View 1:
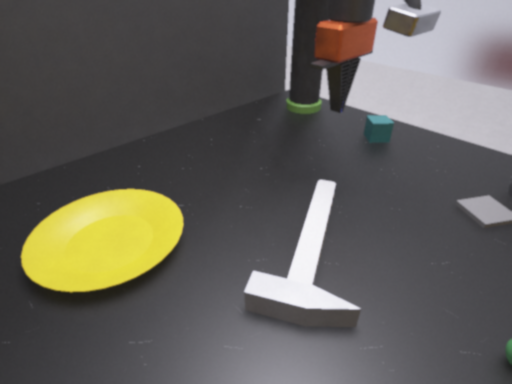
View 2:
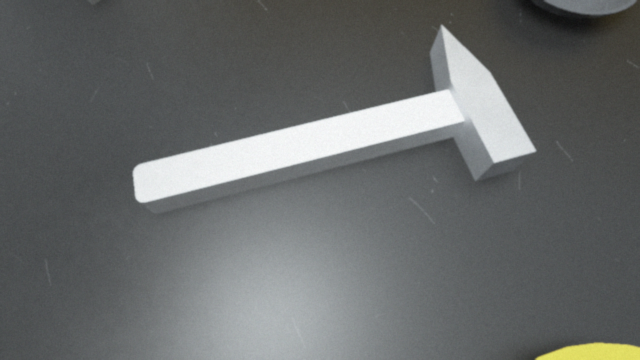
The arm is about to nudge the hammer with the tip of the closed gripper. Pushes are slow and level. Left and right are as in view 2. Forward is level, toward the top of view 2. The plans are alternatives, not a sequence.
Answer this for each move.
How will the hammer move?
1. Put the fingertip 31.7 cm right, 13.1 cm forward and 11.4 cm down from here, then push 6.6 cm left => It slides, and turns counterclockwise by about 30° (seen from above).
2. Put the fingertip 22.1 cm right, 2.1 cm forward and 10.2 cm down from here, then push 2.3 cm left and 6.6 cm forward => It slides, and turns clockwise by about 30° (seen from above).
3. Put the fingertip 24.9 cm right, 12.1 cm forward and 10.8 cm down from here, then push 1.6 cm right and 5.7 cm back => It slides, and turns counterclockwise by about 20° (seen from above).
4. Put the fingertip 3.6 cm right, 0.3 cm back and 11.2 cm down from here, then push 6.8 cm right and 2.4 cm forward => It slides along with almost no turn.
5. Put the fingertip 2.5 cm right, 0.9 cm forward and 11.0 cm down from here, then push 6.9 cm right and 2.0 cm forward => It slides along with almost no turn.
